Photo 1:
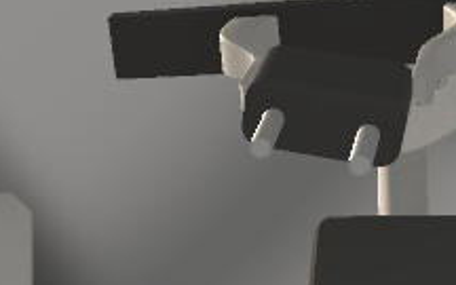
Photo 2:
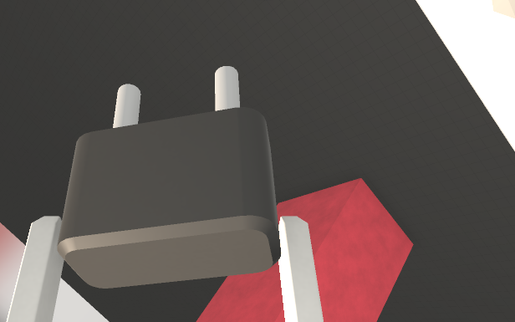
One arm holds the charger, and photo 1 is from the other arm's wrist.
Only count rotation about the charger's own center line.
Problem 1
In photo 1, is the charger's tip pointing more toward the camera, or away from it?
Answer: toward
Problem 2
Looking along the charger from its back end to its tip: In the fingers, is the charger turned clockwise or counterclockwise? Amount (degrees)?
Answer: counterclockwise, 13 deg
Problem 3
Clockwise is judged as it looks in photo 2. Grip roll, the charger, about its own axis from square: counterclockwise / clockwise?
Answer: counterclockwise
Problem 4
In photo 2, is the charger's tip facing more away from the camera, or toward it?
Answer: away
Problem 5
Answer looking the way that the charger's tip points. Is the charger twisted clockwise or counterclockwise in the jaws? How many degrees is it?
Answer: counterclockwise, 13 deg
